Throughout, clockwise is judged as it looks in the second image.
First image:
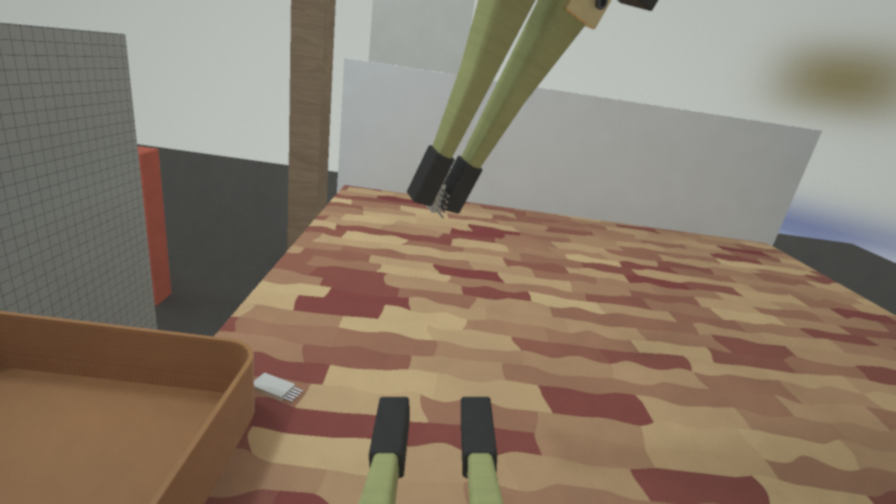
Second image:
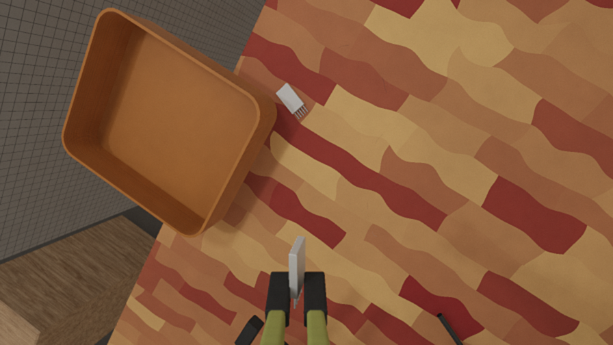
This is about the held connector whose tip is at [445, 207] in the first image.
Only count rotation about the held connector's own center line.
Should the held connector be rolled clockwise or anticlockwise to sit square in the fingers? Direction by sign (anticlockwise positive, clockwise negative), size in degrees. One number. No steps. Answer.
+15
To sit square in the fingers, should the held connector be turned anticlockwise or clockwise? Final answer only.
anticlockwise
